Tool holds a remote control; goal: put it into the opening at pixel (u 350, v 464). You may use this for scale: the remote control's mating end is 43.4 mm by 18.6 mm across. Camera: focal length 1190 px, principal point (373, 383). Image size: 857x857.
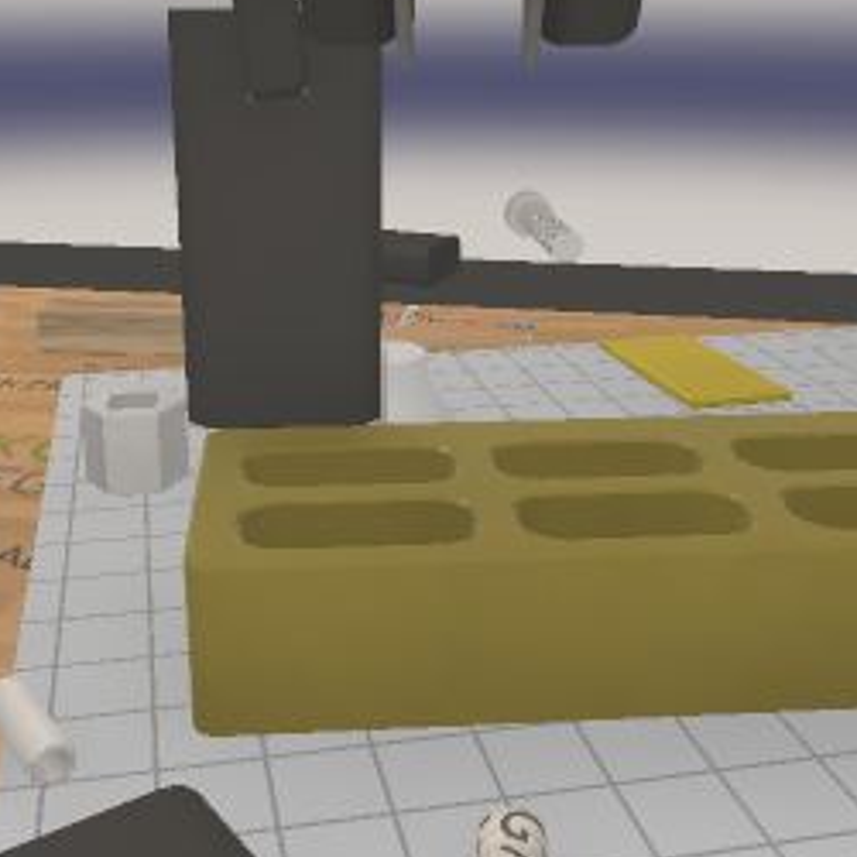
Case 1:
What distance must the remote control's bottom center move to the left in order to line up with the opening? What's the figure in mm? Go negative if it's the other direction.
-14.0
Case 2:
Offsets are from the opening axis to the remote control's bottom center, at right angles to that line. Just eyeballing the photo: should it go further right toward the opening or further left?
It should go further right.
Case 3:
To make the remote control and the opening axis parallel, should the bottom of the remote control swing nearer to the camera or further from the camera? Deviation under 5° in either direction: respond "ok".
ok
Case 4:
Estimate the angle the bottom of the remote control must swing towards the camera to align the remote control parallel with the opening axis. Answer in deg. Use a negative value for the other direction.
0
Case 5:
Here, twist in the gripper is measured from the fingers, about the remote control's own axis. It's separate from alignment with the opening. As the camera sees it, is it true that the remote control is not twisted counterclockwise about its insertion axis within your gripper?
Yes
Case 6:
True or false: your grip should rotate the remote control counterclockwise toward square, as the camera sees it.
True
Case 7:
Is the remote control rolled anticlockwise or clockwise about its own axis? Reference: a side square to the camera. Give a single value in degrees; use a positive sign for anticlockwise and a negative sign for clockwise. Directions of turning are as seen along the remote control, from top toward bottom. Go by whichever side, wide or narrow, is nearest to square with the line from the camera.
-1
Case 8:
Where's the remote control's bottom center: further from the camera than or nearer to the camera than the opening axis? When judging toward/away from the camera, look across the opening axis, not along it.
Further
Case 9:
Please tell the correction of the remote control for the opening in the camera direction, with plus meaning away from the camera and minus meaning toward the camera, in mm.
-22.2 mm
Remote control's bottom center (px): (285, 413)
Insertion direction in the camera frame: [0.00, 0.95, 0.31]
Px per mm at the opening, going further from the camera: 1.8
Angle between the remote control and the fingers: 7°
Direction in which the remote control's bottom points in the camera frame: [0.00, 0.95, 0.31]
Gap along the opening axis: 3.7 mm
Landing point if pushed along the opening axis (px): (285, 428)
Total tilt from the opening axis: 0°
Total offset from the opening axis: 26.3 mm
